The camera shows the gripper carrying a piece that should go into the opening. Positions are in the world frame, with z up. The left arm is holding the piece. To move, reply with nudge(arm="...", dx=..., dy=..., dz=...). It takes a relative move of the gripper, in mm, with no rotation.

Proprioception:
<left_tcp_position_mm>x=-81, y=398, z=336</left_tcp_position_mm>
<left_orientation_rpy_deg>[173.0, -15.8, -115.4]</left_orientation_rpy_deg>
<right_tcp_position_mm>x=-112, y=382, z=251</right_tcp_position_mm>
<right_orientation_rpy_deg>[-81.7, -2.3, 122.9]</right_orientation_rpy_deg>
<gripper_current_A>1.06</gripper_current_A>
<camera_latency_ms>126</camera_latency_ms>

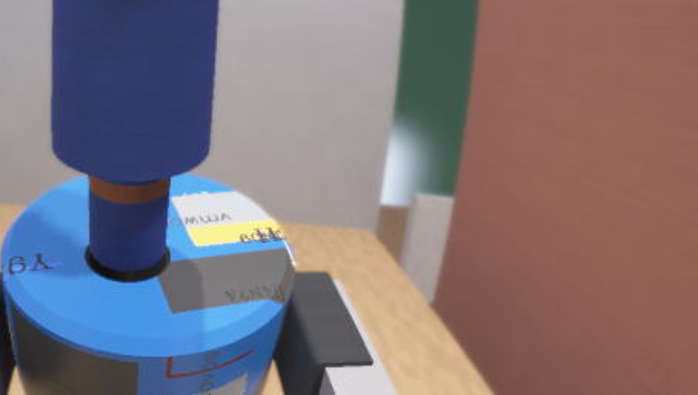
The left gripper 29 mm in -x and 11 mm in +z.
nudge(arm="left", dx=-29, dy=0, dz=11)
